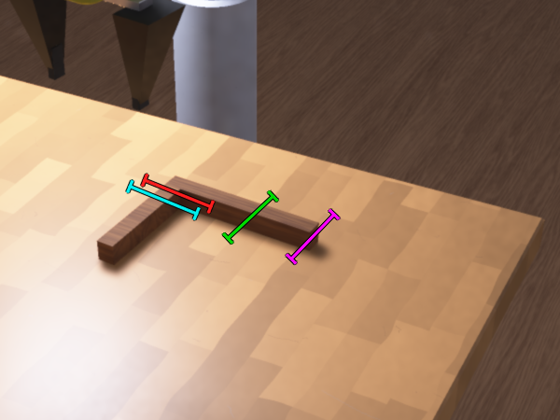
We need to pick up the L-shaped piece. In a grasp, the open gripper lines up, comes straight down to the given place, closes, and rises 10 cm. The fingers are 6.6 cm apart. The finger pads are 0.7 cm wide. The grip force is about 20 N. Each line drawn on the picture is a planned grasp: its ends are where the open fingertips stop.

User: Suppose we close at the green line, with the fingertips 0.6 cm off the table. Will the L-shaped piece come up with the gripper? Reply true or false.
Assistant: true
